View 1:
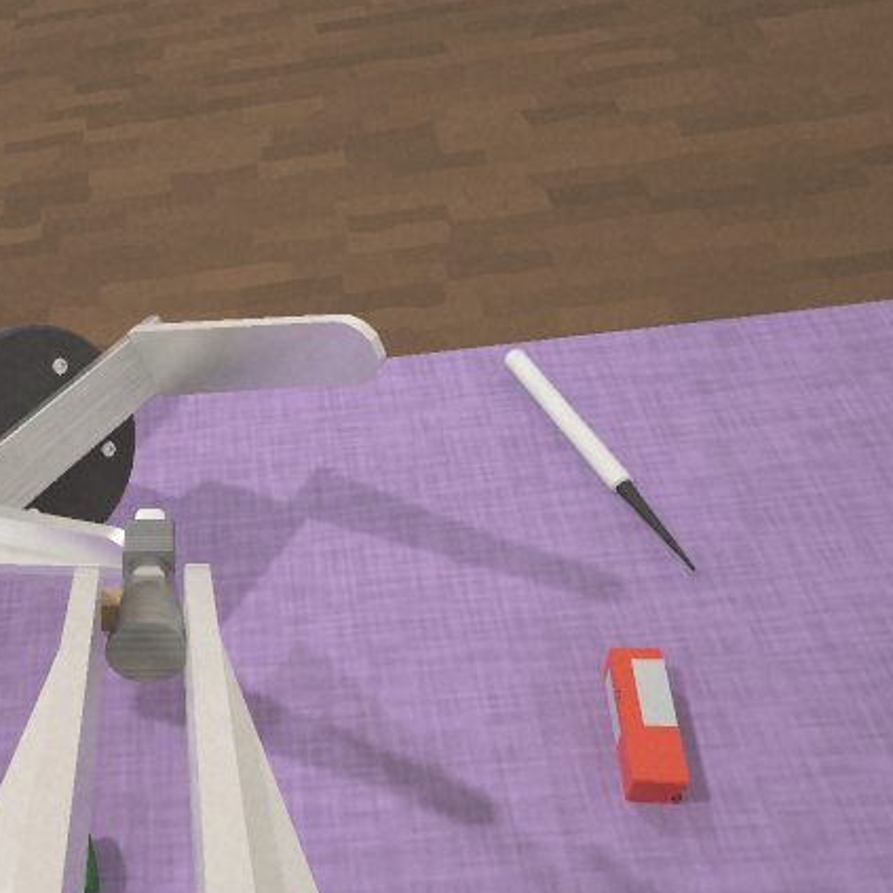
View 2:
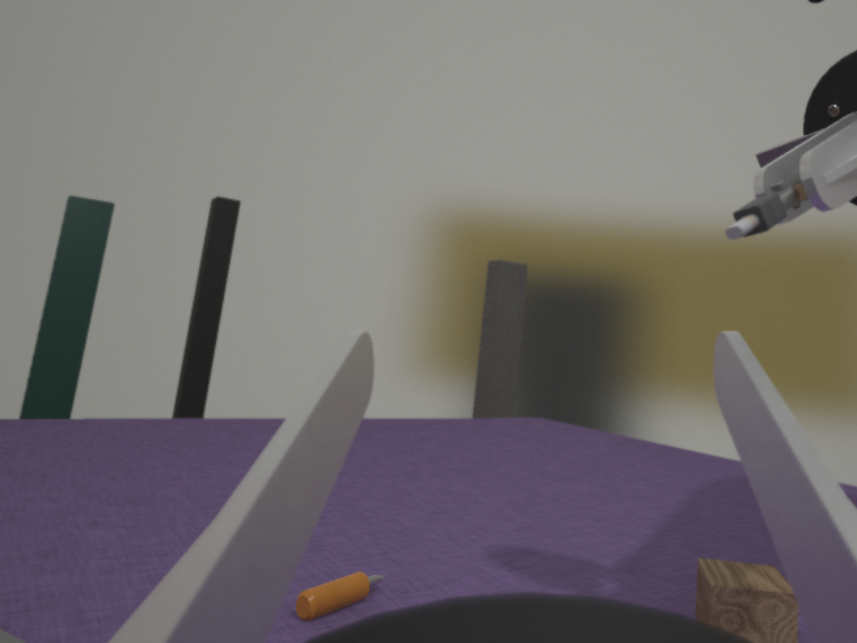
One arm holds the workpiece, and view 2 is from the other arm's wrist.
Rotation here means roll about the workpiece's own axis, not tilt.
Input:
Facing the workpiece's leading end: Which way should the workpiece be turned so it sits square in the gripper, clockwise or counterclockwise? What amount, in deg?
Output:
0°
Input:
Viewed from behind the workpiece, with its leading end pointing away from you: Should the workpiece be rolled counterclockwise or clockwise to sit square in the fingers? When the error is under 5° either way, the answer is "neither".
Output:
neither
